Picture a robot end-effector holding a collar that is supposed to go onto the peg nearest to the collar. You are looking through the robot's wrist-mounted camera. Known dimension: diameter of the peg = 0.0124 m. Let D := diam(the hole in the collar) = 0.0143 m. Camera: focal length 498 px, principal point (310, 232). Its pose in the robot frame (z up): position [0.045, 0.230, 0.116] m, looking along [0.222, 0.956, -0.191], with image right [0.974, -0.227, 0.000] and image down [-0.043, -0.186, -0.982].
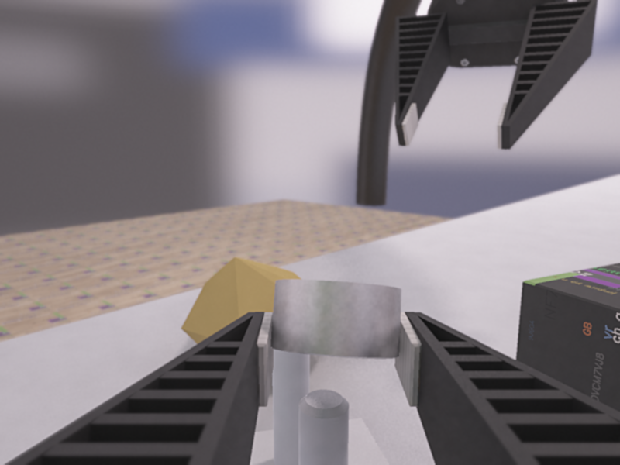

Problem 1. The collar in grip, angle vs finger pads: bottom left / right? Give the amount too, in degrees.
Left, 4°

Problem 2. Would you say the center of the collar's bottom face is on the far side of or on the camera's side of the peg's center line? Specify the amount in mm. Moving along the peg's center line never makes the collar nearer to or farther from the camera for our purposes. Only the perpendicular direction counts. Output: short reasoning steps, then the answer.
Bottom at (334, 351), peg at (323, 398)
Gap along the axis ≈ 13.5 mm
Pushed straight on, it lands at (333, 404)
Its miss has a component of 5.7 px towards the camera
Scale that way ≈ 2.16 px/mm
Offset = 5.7 / 2.16 = 2.6 mm
Answer: Camera's side, 2.6 mm

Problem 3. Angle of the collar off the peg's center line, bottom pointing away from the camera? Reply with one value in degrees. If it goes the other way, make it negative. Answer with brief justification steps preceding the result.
If it were straight, the collar would be seen about 66° from end-on
It's seen about 86° from end-on
Its top leans 86 - 66 = 20° away from the camera, so its bottom points towards the camera
Answer: -20

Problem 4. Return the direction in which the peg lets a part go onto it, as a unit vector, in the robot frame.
[0.00, 0.00, -1.00]

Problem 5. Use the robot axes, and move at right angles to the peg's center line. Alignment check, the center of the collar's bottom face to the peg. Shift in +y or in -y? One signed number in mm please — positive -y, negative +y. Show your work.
Move right ≈ -2.4 mm, along [0.96, -0.27, 0.00]
Move away from the camera ≈ 2.6 mm, along [0.27, 0.96, 0.00]
y: -2.4 × -0.27 + 2.6 × 0.96 = 3.1 mm
Answer: -3.1

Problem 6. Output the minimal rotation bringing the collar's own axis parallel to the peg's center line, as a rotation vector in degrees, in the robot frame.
[19, -9, 0]

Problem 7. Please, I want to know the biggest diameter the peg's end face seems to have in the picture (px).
37 px

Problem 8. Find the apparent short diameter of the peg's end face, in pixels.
19 px

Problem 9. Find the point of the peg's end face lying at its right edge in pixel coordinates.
(342, 399)

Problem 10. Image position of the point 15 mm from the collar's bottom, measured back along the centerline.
(338, 287)

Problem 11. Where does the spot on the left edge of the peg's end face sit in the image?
(305, 398)

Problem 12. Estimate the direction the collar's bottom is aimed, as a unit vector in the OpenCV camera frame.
[-0.07, 0.98, -0.16]

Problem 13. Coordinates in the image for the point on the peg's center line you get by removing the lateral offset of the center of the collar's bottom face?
(324, 347)

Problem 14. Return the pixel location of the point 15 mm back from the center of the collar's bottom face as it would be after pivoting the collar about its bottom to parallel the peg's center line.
(334, 290)
